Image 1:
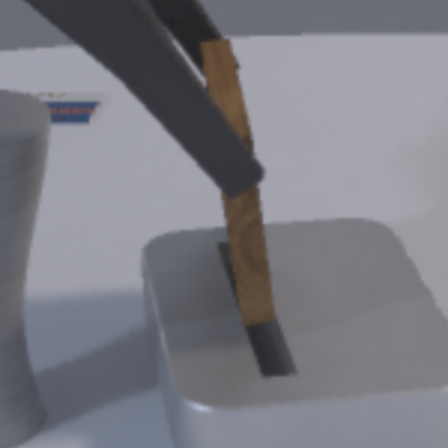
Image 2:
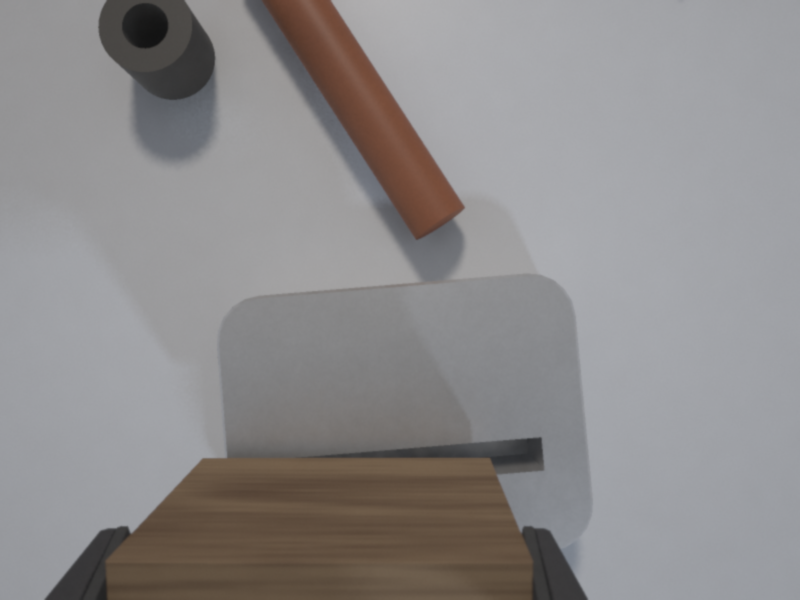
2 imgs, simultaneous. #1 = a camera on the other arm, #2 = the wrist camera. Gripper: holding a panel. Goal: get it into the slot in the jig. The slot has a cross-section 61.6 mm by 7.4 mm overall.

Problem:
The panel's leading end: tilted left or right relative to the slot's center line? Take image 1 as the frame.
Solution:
Right
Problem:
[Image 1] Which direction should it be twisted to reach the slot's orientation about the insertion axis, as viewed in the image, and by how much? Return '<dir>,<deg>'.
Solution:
counterclockwise,5
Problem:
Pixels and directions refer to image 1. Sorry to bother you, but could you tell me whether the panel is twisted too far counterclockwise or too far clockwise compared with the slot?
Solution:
Clockwise
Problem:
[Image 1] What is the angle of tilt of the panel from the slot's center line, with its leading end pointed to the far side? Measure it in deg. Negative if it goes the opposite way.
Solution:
0
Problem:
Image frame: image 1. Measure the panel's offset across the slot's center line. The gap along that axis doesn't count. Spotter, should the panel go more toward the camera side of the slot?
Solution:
Yes
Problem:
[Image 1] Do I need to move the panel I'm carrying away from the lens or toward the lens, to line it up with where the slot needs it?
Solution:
I need to move it toward the lens.
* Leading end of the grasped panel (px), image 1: (246, 257)
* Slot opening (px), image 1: (253, 303)
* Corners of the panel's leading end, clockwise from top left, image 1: (222, 203), (250, 199), (276, 321), (242, 326)
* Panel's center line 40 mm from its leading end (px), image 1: (224, 93)
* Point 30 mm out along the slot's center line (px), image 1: (254, 178)
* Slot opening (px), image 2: (405, 465)
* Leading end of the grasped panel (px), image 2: (346, 473)
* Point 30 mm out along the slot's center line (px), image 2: (406, 508)
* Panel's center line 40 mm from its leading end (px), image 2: (321, 576)
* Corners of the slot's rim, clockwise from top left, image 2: (265, 460), (541, 437), (544, 470), (267, 494)
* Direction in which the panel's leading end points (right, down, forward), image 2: [0.00, -0.09, 1.00]
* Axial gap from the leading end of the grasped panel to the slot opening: 4.9 mm
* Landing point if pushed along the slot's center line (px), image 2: (348, 467)
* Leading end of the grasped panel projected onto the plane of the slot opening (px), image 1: (246, 276)
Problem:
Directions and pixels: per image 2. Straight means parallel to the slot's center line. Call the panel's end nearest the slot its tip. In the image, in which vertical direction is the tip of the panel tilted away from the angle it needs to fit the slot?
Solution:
Up
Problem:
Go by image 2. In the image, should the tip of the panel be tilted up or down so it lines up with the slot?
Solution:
down
